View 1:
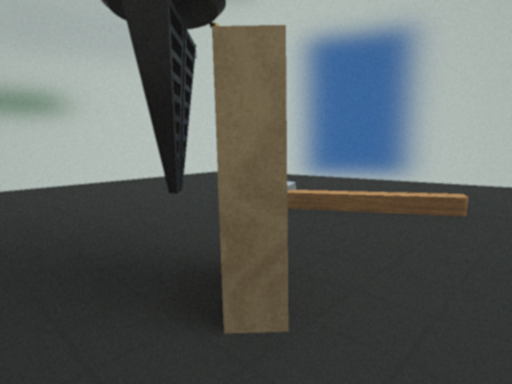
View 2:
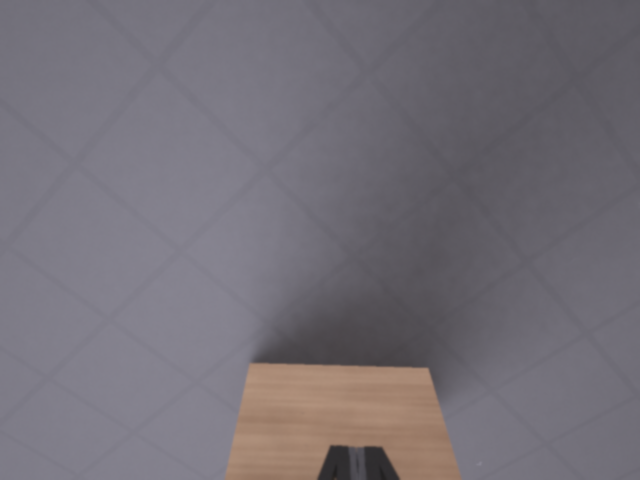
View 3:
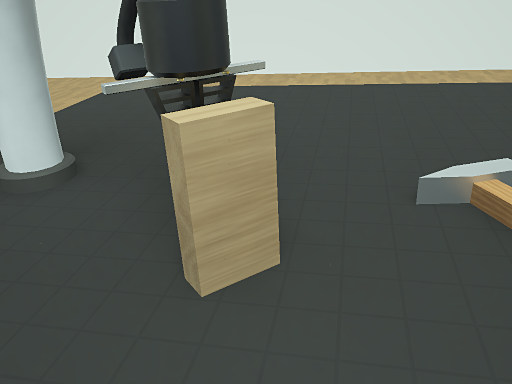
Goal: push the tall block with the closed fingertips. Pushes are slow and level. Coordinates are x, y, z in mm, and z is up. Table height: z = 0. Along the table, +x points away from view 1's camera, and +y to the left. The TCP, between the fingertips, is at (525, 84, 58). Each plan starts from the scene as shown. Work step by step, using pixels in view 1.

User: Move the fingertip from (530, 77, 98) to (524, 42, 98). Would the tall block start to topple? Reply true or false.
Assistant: Center of mass: (252, 180)
Path: (187, 112) to (255, 110)
The push is 98 mm up, and the edge of the base is 16 mm past the center of mass.
Tipping takes table friction over about 0.2, and most tables have more.
Answer: true

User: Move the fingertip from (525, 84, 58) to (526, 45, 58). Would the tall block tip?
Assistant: Center of mass: (252, 180)
Path: (176, 191) to (249, 189)
The push is 58 mm up, and the edge of the base is 14 mm past the center of mass.
Tipping takes table friction over about 0.2, and most tables have more.
Answer: Yes
